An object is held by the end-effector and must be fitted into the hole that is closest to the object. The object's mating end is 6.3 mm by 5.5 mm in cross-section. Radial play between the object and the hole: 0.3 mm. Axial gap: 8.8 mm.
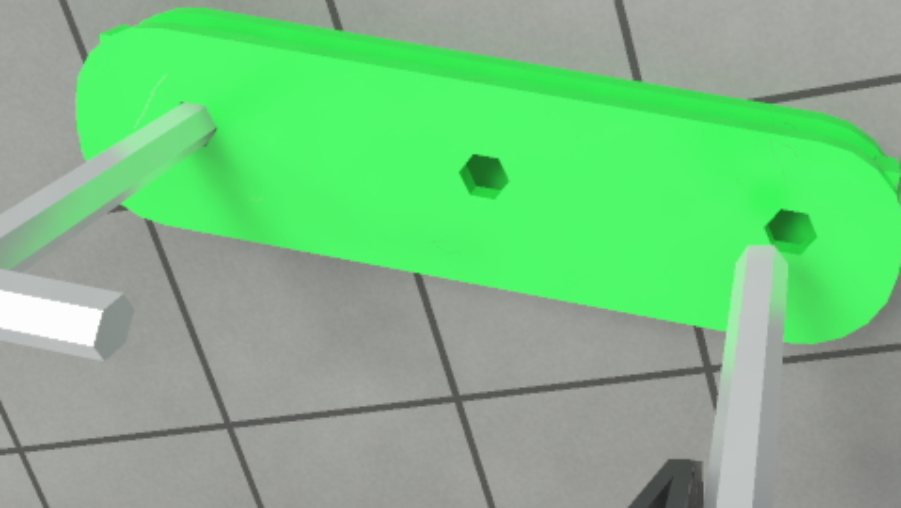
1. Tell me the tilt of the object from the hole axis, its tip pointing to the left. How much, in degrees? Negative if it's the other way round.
0
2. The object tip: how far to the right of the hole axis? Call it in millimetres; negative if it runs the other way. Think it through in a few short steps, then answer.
Tip at (762, 261), hole at (790, 232)
Gap along the axis ≈ 8.8 mm
Pushed straight in, it lands at (765, 228)
Its miss has a component of 25.3 px to the left
Scale that way ≈ 7.83 px/mm
Offset = 25.3 / 7.83 = 3.2 mm
Answer: -3.2
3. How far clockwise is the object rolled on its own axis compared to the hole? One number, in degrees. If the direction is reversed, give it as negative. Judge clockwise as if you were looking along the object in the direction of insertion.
-10
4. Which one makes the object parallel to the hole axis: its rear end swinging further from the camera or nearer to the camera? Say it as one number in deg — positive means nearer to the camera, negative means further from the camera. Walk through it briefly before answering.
Tip at (762, 261)
30 mm back along its center line: (742, 460)
If it were straight, that would be at (747, 417)
The difference has a component of 46.5 px further from the camera
At about 8.85 px/mm, that's 46.5 / 8.85 = 5.3 mm
Its rear end leans asin(5.3 / 30) = 10° that way, so its tip points nearer to the camera
Answer: 10
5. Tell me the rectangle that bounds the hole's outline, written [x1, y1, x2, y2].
[765, 209, 816, 254]
